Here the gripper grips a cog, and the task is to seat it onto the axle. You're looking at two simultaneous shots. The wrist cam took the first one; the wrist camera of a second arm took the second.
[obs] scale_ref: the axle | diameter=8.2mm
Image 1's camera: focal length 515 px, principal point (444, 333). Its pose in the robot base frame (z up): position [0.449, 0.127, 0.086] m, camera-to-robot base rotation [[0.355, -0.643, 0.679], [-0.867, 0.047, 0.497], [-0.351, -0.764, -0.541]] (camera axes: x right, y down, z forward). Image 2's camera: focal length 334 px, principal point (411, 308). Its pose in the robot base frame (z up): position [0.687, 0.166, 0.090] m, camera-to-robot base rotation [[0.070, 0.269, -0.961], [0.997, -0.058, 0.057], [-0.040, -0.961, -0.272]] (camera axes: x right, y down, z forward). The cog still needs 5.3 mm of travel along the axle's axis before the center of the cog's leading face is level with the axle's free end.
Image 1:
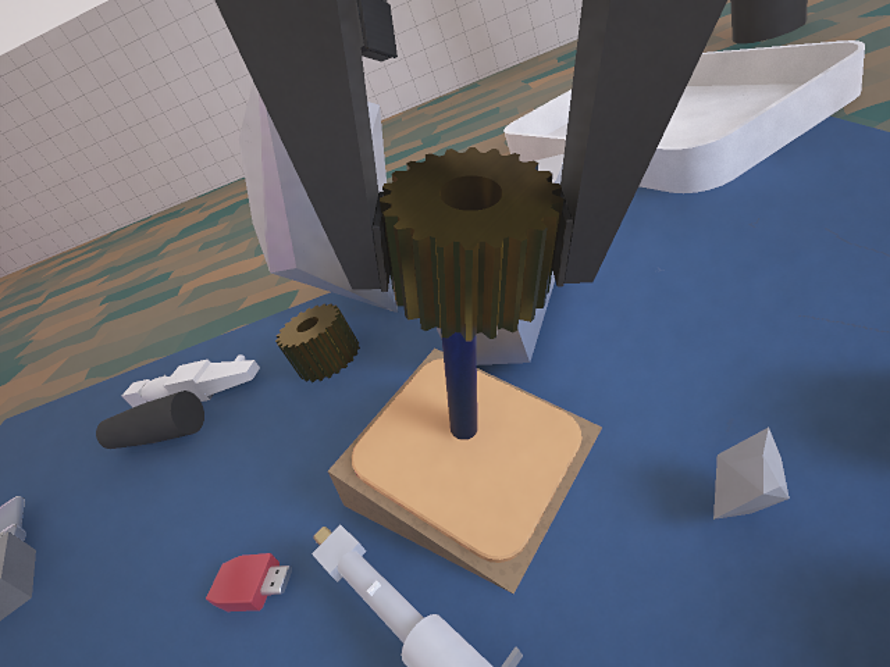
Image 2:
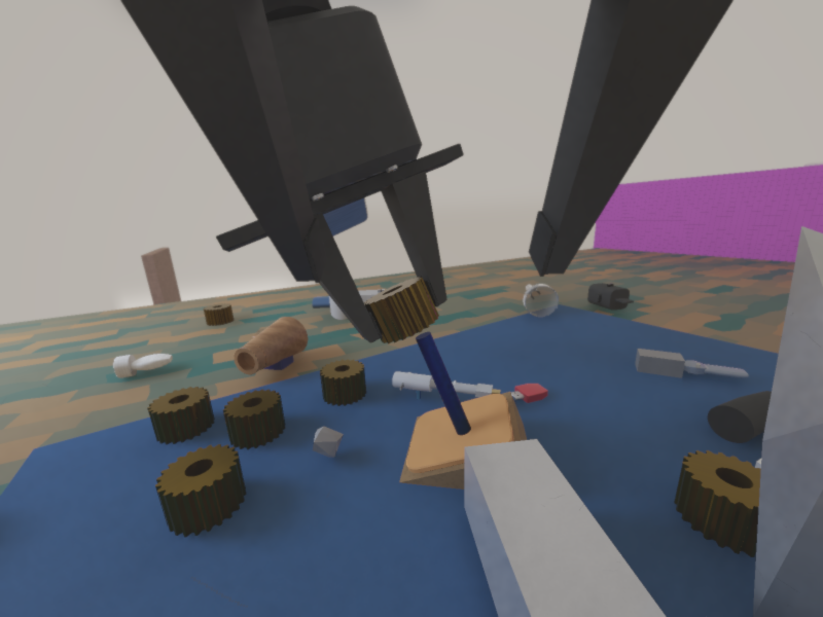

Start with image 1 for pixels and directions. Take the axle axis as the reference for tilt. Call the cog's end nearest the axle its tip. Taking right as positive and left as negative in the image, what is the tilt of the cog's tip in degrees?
-2°
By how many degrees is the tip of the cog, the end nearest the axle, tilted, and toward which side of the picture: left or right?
2° to the left
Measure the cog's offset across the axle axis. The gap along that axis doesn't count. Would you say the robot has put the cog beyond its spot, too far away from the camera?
No
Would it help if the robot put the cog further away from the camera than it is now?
Yes
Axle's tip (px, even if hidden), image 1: (455, 288)
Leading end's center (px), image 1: (470, 282)
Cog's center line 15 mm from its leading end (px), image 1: (470, 221)
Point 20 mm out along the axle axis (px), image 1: (451, 209)
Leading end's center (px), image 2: (410, 327)
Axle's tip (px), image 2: (422, 335)
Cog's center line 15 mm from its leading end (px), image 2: (397, 301)
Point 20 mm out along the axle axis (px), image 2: (407, 298)
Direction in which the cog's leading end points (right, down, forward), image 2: [0.41, 0.89, 0.20]
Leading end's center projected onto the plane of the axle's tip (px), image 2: (414, 337)
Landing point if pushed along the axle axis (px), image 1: (470, 301)
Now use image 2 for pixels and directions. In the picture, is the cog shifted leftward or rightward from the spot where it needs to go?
It's shifted leftward.
